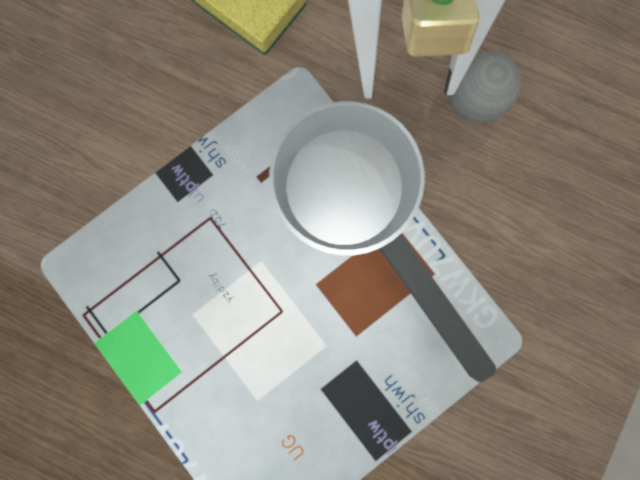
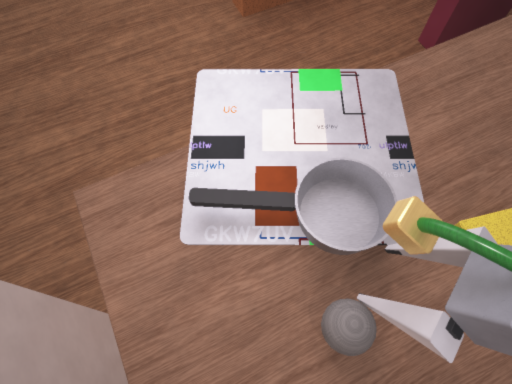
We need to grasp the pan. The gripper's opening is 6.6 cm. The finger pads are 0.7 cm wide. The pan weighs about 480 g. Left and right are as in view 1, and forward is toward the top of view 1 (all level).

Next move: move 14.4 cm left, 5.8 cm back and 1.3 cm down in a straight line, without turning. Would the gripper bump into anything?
Yes.
